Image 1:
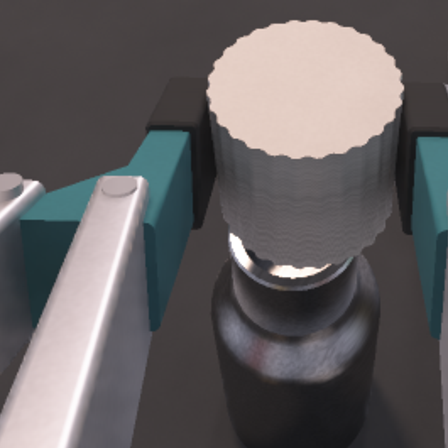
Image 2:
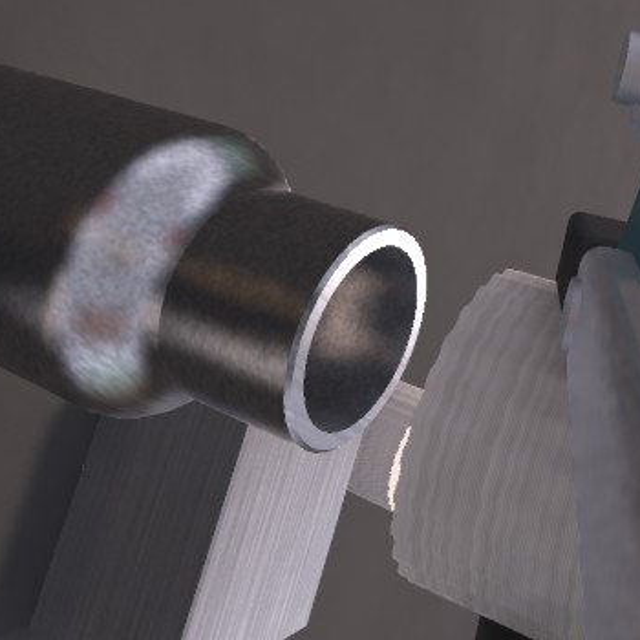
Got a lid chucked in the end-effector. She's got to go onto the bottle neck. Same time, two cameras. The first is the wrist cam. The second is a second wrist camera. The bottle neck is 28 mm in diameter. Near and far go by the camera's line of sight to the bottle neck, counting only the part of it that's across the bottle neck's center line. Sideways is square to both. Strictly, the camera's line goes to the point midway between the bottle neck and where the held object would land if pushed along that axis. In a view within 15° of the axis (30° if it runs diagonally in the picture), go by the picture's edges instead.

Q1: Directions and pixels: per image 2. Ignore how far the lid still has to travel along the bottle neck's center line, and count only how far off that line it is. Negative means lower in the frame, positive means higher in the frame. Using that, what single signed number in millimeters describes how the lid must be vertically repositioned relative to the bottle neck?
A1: +4 mm

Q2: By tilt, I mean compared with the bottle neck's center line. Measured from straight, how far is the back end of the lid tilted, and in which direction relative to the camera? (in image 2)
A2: 2.1°, away from the camera

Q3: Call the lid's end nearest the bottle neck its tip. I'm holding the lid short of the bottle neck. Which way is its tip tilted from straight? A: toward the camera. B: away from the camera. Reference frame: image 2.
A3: A

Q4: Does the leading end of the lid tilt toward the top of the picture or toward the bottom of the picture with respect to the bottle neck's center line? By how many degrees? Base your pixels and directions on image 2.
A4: 1.2° down

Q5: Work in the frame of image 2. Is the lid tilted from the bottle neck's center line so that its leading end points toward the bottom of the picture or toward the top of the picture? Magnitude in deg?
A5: 1.2° down

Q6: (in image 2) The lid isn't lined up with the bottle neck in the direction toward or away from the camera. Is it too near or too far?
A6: Too near
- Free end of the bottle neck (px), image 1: (294, 227)
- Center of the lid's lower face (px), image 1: (306, 192)
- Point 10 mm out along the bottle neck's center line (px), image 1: (293, 199)
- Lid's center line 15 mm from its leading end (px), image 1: (306, 140)
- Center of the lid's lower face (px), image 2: (472, 417)
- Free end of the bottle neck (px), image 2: (366, 337)
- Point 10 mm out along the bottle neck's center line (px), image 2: (436, 363)
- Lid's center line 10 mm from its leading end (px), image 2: (556, 448)
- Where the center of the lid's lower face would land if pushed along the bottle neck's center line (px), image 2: (344, 366)
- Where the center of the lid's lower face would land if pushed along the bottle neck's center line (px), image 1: (307, 242)
